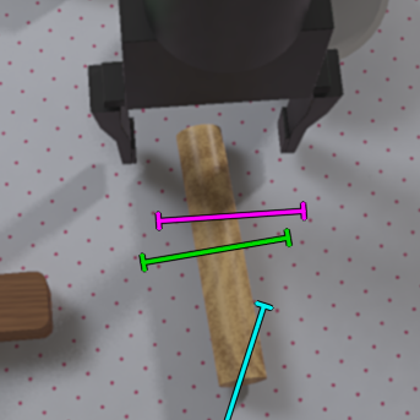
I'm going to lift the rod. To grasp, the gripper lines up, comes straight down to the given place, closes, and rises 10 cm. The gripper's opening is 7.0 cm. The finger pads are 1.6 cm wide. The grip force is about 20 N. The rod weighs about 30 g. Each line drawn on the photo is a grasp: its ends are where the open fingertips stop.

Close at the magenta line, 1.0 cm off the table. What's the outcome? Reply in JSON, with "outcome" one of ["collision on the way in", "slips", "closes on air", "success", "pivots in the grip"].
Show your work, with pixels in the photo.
Open fingertips: [158, 221] and [303, 211]
Way in: clear.
The fingers overlap it by 1.3 cm from their tips.
Width at the pads: 2.2 cm
Once gripped, the pads press on it head-on.
Weight: about 30 g
Center of mass: [220, 254], 1.9 cm horizontally from the middle of where it's gripped
The pads can hold that.
Answer: {"outcome": "success"}
